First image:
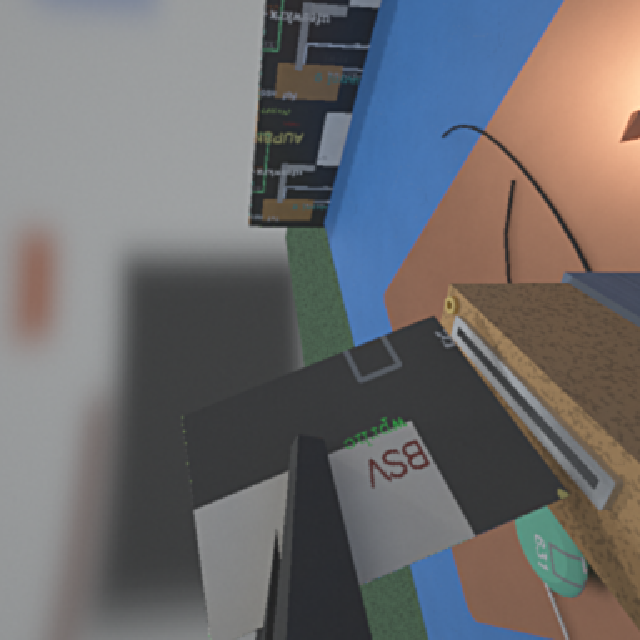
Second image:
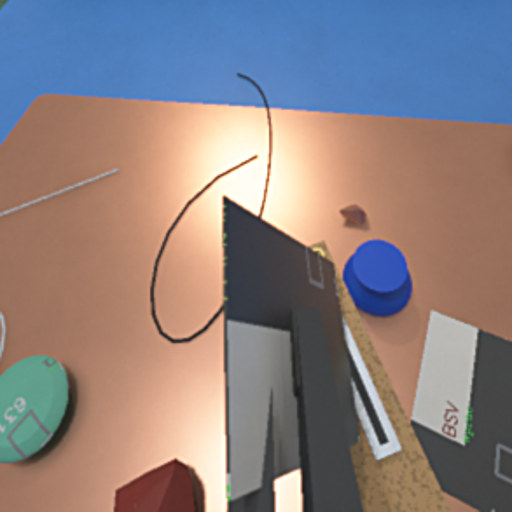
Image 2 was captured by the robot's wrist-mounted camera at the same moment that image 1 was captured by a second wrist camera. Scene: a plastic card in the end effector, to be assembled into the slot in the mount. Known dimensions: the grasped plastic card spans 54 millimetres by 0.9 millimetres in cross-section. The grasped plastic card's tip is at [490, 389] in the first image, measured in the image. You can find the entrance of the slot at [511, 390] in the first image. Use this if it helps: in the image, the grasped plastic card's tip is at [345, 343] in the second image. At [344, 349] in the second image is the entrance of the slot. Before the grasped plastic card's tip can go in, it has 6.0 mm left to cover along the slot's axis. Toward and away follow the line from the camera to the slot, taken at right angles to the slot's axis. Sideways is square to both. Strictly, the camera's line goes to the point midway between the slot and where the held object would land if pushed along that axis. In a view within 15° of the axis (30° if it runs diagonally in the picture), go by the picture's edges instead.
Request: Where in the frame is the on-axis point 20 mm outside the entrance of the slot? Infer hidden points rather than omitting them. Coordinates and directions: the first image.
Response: [442, 393]
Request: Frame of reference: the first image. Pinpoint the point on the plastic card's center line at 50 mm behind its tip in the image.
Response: [320, 459]
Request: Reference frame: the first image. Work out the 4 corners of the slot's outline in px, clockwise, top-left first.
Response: [458, 326], [599, 480], [594, 490], [456, 334]
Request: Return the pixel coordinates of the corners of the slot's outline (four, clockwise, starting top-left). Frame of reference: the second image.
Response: [310, 277], [317, 274], [389, 442], [380, 446]
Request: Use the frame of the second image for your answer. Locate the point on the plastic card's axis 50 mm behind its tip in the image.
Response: [291, 333]
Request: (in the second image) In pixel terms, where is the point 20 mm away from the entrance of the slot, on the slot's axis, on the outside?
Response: [346, 332]
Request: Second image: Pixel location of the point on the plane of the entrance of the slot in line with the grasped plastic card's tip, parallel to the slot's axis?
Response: [344, 348]
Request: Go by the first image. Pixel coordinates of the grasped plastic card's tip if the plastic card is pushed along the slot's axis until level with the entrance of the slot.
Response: [510, 389]
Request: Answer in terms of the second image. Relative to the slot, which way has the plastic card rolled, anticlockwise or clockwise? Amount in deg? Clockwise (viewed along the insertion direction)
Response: Clockwise, 18 degrees
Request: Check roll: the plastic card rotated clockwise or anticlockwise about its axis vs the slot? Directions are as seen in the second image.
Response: Clockwise
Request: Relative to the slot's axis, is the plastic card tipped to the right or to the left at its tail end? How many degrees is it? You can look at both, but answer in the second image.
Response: Left, 19 degrees
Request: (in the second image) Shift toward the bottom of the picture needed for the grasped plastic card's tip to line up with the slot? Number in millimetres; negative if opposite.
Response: 0.4
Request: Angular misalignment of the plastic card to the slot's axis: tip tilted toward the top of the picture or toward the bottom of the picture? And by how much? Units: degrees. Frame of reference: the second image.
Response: Up, 10 degrees
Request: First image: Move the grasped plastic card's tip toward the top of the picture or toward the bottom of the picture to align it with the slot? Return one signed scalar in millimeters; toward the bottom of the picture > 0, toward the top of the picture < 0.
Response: 0.4
